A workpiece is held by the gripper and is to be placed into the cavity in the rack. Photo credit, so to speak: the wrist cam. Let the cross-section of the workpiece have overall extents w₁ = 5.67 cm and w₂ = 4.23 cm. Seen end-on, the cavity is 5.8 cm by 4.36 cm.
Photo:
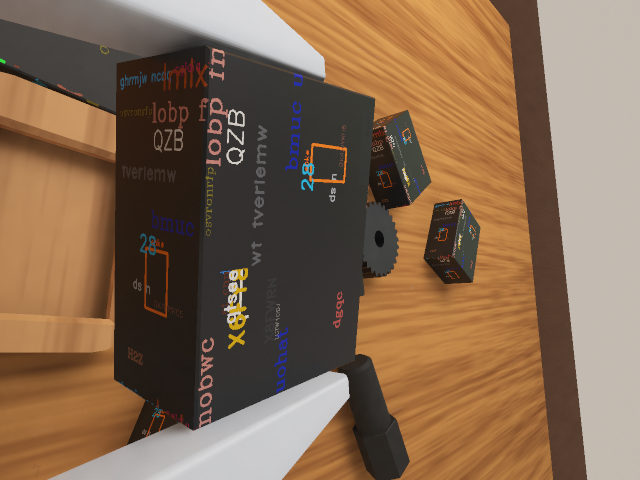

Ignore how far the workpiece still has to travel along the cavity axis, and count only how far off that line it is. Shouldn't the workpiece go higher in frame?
Yes

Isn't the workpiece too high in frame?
No

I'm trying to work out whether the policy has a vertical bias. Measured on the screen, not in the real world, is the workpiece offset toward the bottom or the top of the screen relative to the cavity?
Bottom

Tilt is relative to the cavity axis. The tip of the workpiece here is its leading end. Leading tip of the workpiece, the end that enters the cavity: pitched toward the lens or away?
Away

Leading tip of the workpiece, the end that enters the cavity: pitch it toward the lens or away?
Toward the lens

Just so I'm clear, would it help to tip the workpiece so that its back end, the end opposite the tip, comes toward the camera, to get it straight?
No

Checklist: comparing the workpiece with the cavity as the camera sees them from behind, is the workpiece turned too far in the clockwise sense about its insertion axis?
No

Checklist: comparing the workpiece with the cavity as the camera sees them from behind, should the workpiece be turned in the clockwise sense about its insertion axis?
Yes

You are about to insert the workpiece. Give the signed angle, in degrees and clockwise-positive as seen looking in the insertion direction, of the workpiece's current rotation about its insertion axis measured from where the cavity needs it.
-14°

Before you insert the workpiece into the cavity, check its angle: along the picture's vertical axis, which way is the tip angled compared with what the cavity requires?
Up

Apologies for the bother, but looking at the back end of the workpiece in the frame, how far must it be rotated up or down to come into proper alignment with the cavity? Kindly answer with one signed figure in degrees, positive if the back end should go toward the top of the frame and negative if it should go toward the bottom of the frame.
+13°

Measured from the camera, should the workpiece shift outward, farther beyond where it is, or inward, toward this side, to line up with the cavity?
Outward
